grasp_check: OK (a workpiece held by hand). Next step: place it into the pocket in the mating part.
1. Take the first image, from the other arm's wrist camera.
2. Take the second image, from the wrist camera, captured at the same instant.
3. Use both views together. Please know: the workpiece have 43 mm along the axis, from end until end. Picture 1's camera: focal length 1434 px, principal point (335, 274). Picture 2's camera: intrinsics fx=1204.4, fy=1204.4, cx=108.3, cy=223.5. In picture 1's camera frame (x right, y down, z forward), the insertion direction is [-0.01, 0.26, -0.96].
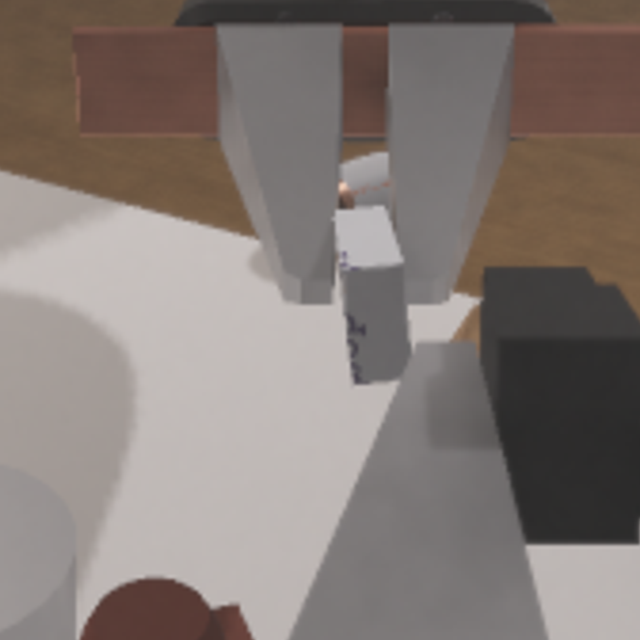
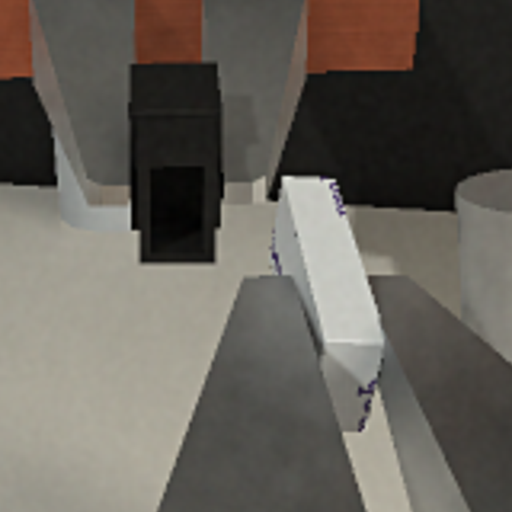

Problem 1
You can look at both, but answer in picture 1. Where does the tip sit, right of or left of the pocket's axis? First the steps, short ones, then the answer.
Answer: Tip at (377, 325), pocket at (531, 344)
Gap along the axis ≈ 5.0 mm
Pushed straight in, it lands at (378, 336)
Its miss has a component of 147.9 px left
Scale that way ≈ 7.44 px/mm
Offset = 147.9 / 7.44 = 19.9 mm
So: left
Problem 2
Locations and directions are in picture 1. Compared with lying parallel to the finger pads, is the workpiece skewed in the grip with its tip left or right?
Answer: right
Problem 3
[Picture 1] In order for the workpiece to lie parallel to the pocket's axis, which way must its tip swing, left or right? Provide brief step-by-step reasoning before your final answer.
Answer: Tip at (377, 325)
30 mm back along its center line: (367, 275)
If it were straight, that would be at (374, 268)
The difference has a component of 8.4 px left
At about 6.31 px/mm, that's 8.4 / 6.31 = 1.3 mm
Its back end leans asin(1.3 / 30) = 2° that way, so its tip points right
So: left
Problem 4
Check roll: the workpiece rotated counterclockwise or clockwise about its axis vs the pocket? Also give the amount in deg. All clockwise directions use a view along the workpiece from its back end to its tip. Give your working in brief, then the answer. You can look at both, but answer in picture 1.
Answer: Across its tip, its midline runs from (346, 328) to (408, 322)
Matched to the pocket, that would run from (346, 325) to (408, 325)
So it's rolled about 6° clockwise
So: clockwise, 6°
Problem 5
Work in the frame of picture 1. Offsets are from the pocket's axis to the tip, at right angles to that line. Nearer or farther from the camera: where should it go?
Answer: farther
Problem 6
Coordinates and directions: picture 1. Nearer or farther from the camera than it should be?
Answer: nearer
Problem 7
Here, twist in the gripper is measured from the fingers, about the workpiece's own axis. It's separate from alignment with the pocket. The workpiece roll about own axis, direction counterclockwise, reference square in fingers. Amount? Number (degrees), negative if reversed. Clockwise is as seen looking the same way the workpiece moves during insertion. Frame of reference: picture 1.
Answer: -6
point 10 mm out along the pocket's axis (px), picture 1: (523, 322)
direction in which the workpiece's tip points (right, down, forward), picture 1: [0.03, 0.23, -0.97]
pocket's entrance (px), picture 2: (177, 211)
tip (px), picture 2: (300, 219)
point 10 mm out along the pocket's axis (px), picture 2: (178, 242)
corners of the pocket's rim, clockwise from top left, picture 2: (149, 167), (205, 166), (204, 253), (150, 254)
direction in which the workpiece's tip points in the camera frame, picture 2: [-0.01, -0.55, 0.84]
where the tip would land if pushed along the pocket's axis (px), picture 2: (297, 204)
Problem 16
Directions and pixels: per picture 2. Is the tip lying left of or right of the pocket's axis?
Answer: right
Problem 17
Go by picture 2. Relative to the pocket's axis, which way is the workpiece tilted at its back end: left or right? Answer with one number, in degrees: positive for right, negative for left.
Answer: 2
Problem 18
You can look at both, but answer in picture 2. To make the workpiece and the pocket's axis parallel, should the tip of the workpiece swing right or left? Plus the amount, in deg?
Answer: right, 2°
